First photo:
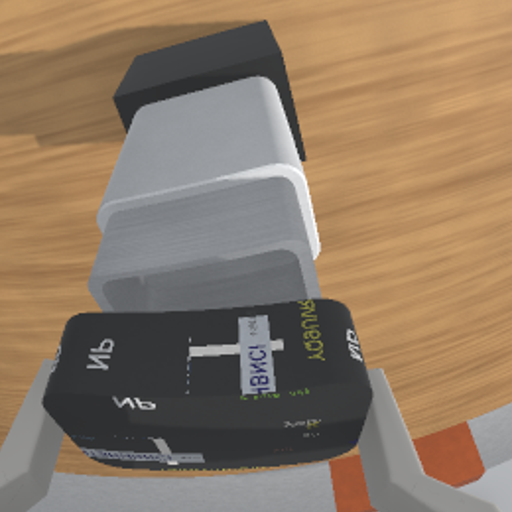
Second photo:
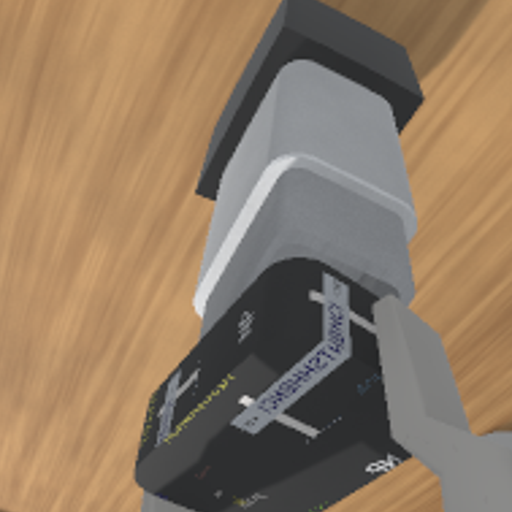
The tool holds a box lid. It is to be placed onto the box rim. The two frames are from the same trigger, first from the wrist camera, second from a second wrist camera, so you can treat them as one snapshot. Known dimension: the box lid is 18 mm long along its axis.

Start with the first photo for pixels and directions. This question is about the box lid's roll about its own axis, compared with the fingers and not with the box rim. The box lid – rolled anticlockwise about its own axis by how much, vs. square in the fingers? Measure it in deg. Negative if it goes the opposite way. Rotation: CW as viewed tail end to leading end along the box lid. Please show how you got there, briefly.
Across its leading end, its midline runs from (84, 362) to (345, 347)
Square in the fingers, that would run from (79, 353) to (343, 357)
So it's rolled about 8° anticlockwise
So: 8

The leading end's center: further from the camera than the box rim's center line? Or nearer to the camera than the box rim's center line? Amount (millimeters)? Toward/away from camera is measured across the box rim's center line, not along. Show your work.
The first photo: leading end at (211, 362), box rim at (209, 307)
The second photo: leading end at (282, 379), box rim at (296, 335)
Let g be the gap along the axis, d the offset away from the first photo's camera, and s the offset to the right in the first photo
s ≈ 0.6 mm
In the first photo it looks 11.4 mm out along the axis: 0.77 g + 0.64 d = 11.4
In the second photo it looks 8.2 mm out along the axis: 0.7 g - 0.49 d + 0.52 s = 8.2
Solving: g = 12.9 mm, d = 2.3 mm
So: further, 2.3 mm

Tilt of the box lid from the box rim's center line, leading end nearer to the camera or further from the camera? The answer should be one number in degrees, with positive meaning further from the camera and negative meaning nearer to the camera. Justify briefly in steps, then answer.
Leading end at (211, 362)
10 mm back along its center line: (211, 405)
If it were straight, that would be at (211, 405)
The difference has a component of 0.0 px nearer to the camera
At about 2.3 px/mm, that's 0.0 / 2.3 = 0.0 mm
Its tail end leans asin(0.0 / 10) = 0° that way
So: 0

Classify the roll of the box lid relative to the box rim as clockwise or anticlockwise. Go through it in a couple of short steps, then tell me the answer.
Across its leading end, its midline runs from (84, 362) to (345, 347)
Matched to the box rim, that would run from (91, 373) to (345, 336)
So it's rolled about 9° clockwise
So: clockwise

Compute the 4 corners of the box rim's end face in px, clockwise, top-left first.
(80, 277), (308, 234), (327, 324), (134, 356)

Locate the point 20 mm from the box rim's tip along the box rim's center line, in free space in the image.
(208, 386)

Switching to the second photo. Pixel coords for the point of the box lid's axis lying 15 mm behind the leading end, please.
(279, 444)

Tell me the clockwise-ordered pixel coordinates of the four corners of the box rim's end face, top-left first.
(283, 221), (424, 287), (305, 420), (187, 379)

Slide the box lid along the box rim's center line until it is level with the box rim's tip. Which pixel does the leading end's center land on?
(285, 331)

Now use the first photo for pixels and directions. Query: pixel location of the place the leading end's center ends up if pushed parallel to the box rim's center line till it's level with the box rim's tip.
(212, 314)
